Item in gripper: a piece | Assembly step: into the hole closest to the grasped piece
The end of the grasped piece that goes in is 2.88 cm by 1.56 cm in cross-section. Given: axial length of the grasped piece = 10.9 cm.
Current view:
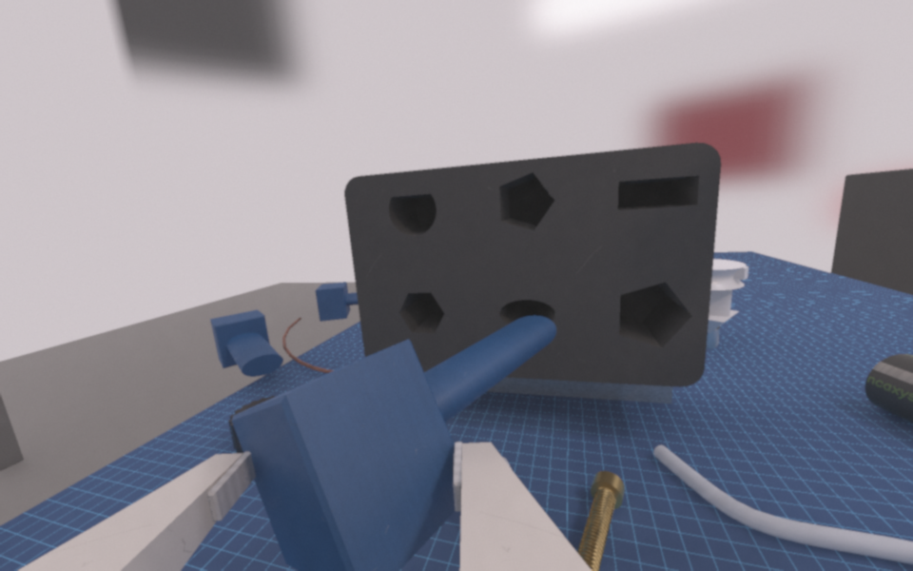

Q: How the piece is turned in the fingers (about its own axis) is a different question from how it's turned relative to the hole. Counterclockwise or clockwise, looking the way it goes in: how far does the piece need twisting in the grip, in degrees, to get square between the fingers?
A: clockwise, 26 degrees
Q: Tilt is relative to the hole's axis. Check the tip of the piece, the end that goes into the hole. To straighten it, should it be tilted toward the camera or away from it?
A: Away from it
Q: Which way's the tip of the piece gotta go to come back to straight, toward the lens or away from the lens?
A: Away
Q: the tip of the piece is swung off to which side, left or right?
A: right
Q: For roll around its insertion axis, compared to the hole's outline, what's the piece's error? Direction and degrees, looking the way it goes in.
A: Counterclockwise 26°
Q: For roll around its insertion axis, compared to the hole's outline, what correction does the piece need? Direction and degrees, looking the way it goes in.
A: Clockwise 26°
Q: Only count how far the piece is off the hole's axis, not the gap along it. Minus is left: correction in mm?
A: -2.4 mm
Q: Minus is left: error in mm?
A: 2.4 mm
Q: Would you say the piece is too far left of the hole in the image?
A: No
